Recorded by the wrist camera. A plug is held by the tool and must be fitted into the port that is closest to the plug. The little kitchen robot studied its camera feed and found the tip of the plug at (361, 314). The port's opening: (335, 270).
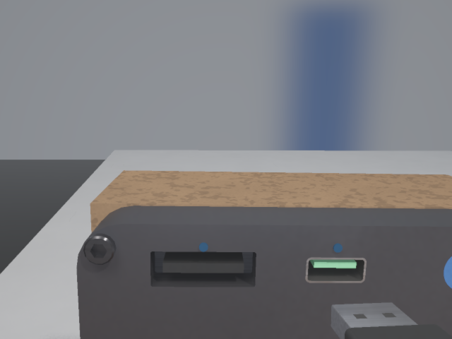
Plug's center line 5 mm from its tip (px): (372, 326)
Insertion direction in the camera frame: [-0.03, -0.20, 0.98]
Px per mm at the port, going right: 4.4
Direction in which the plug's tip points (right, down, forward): [-0.09, -0.09, 0.99]
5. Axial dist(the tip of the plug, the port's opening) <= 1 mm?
No
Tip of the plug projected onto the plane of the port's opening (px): (338, 278)
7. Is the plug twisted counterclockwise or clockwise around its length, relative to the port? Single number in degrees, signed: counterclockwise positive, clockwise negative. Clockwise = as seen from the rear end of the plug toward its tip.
+0.9
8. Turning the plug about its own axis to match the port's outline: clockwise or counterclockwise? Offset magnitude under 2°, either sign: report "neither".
neither
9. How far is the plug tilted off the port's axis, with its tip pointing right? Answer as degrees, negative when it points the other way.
-3.1
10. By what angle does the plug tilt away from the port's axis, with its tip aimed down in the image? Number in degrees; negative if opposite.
+6.2
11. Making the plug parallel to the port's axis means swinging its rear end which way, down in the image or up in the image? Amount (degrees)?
Down, 6.2°
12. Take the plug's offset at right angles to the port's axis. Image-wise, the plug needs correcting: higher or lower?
Higher
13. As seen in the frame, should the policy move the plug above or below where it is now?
Above
